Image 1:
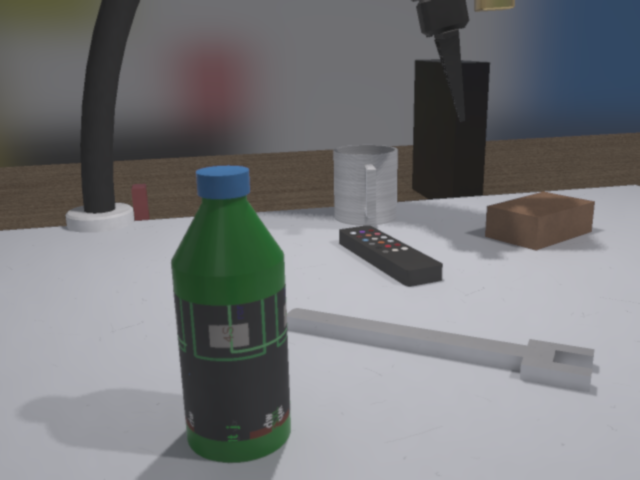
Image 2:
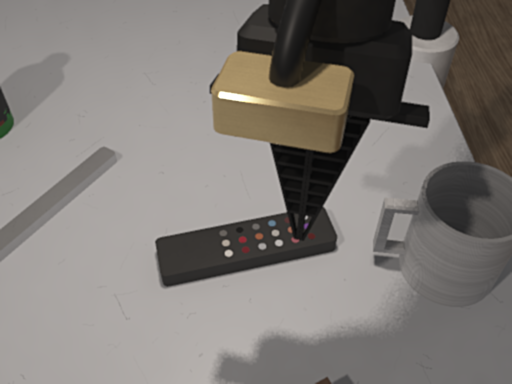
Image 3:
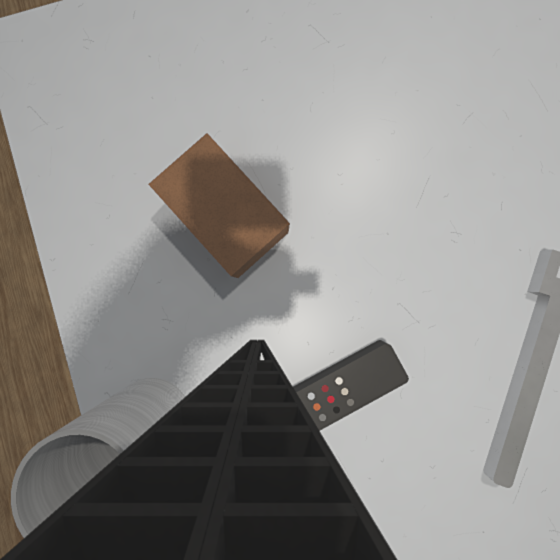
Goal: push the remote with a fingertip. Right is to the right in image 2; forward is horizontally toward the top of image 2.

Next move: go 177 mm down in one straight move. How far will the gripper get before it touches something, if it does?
About 149 mm
